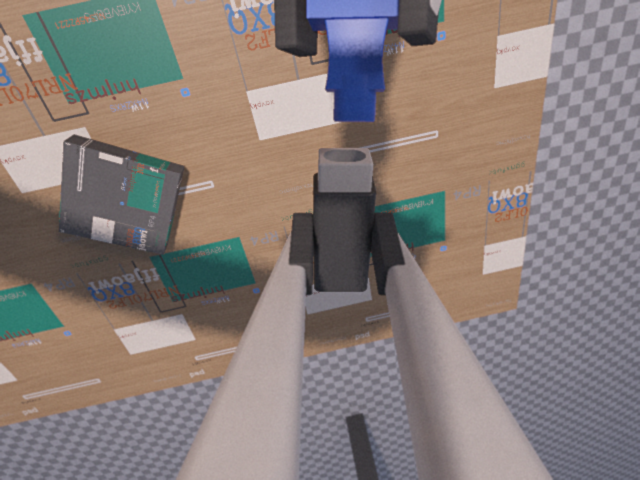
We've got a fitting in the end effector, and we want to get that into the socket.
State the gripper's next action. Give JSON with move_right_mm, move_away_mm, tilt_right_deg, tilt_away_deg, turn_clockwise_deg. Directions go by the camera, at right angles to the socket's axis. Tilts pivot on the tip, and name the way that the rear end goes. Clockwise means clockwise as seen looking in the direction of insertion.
{"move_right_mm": -1.9, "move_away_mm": 4.7, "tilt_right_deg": 1, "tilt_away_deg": -20, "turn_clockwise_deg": -6}

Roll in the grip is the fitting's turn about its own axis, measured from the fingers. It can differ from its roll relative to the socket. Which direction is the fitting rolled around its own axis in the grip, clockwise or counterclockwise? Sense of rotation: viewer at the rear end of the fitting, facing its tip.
counterclockwise

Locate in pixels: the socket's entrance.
[344, 155]

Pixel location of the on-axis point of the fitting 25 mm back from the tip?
[357, 5]

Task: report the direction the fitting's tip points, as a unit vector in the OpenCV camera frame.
[-0.01, 0.97, 0.26]

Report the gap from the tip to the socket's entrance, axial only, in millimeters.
11 mm

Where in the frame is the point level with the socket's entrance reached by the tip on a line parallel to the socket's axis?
[351, 162]

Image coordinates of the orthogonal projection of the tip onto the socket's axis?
[346, 115]
